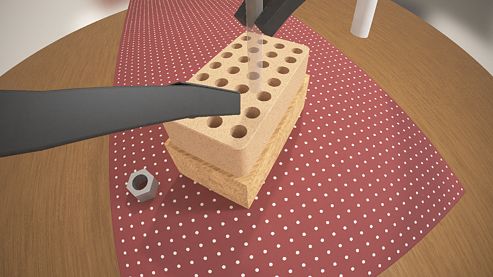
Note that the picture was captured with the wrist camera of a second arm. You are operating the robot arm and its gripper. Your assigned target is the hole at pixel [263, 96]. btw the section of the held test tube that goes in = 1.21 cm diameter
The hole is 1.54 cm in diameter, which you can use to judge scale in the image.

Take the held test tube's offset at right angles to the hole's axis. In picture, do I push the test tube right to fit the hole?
Yes
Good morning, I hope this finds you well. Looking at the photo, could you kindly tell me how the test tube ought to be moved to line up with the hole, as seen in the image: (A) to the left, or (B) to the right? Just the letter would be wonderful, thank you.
B
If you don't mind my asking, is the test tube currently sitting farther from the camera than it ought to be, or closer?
closer
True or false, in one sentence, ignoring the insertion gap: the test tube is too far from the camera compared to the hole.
False, it is not too far from the camera.
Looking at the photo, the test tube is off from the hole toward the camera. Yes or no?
Yes
